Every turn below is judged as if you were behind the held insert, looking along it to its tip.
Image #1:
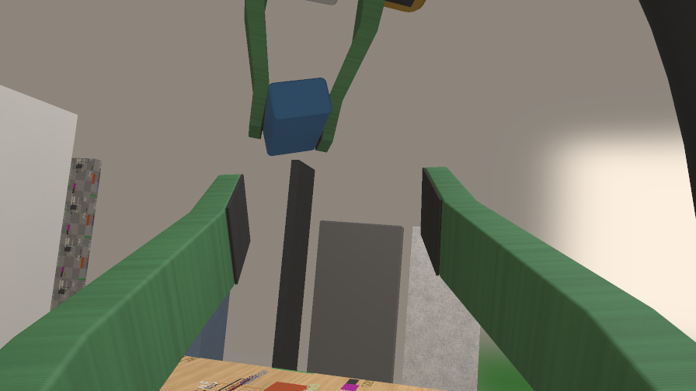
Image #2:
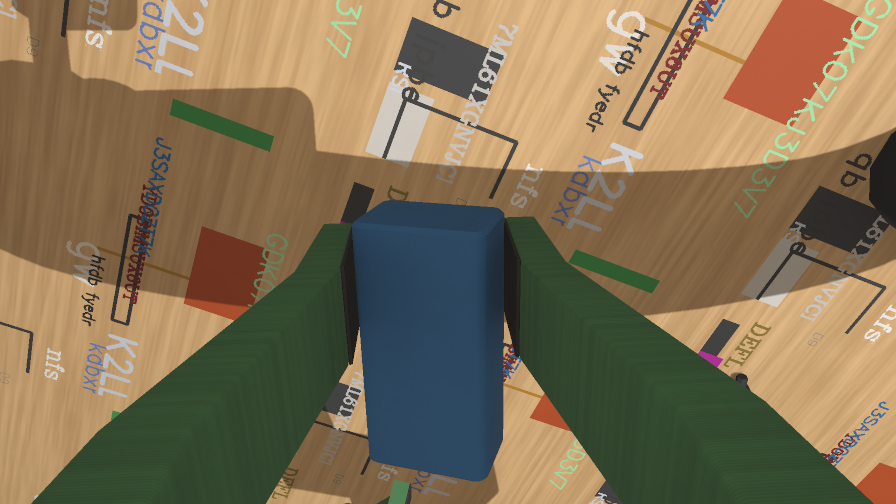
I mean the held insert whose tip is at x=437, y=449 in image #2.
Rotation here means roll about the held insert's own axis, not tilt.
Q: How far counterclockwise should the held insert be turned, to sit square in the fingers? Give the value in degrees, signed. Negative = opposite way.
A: 20.3
